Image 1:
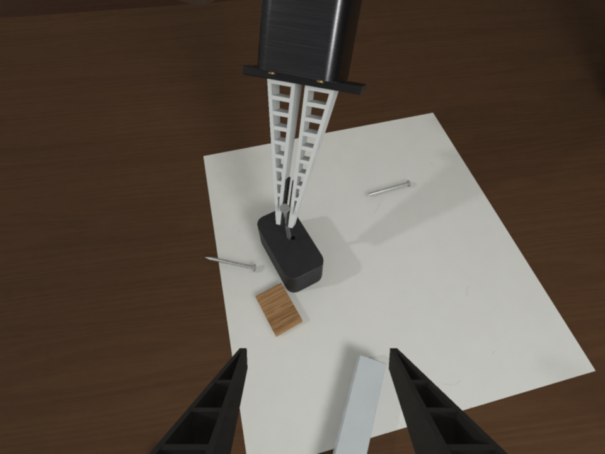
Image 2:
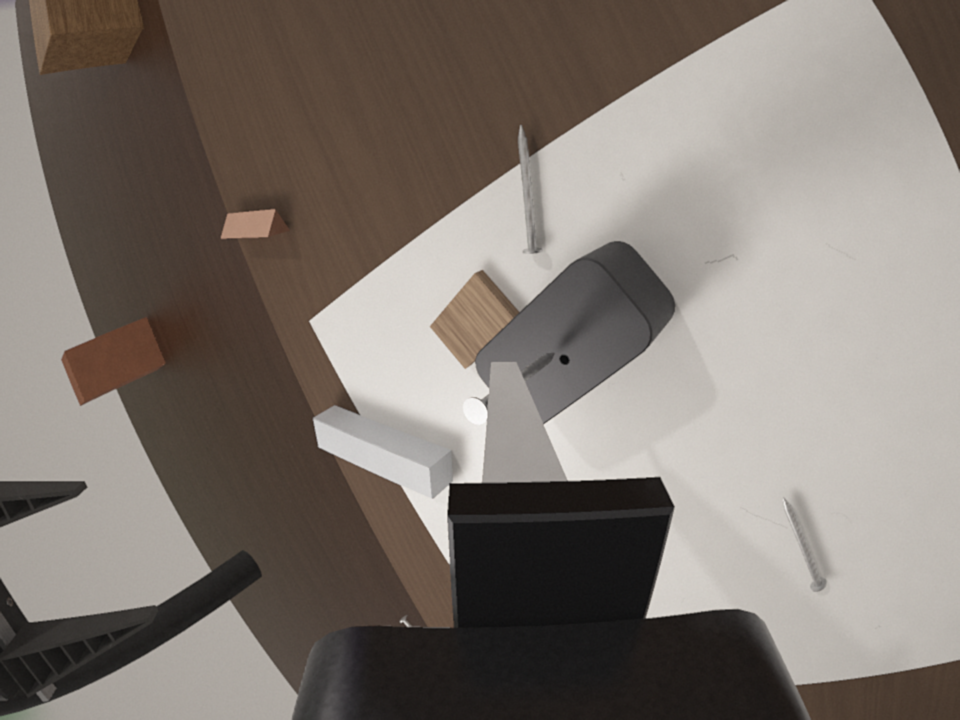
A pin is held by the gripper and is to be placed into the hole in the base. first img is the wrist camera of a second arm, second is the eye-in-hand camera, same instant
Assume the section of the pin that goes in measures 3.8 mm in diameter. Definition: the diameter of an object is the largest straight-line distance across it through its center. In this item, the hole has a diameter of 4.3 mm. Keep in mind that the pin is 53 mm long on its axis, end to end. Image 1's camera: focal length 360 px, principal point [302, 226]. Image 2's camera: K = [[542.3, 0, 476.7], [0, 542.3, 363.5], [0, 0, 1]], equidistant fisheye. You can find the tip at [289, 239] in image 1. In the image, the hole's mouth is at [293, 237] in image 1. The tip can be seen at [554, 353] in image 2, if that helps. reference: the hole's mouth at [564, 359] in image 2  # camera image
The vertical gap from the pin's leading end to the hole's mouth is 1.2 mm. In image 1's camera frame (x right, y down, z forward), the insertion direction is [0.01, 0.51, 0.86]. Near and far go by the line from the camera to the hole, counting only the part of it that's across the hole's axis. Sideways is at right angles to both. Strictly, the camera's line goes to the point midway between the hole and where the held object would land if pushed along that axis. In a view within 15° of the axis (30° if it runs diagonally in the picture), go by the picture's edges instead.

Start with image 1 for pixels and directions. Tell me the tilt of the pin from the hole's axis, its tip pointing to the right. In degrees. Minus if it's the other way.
2

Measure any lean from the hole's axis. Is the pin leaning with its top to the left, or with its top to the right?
Top to the left

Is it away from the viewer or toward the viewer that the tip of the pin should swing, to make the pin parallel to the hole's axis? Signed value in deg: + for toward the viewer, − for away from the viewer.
-1

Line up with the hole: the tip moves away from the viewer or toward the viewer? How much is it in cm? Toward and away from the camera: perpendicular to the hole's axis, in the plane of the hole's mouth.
0.25 cm away

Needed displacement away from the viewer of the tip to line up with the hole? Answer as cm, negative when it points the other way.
0.25
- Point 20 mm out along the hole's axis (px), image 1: [292, 226]
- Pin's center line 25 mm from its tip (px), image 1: [287, 225]
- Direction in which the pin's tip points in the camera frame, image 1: [0.04, 0.52, 0.85]
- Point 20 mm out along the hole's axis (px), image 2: [539, 381]
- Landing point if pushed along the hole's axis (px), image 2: [555, 351]
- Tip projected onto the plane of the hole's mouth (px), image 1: [289, 240]
